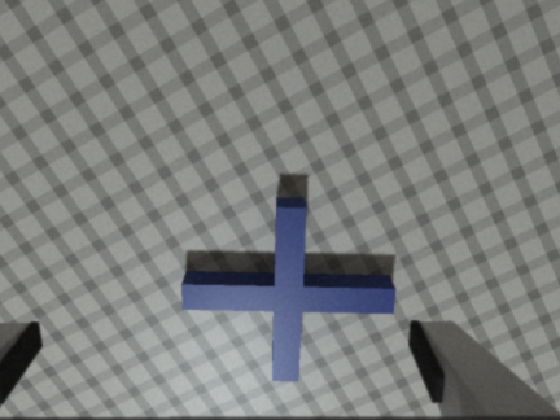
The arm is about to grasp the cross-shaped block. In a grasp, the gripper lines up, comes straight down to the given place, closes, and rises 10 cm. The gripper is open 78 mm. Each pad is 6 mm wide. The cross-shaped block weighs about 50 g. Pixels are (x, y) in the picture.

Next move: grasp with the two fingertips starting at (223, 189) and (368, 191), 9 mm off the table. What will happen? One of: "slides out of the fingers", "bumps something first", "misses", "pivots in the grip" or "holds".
misses
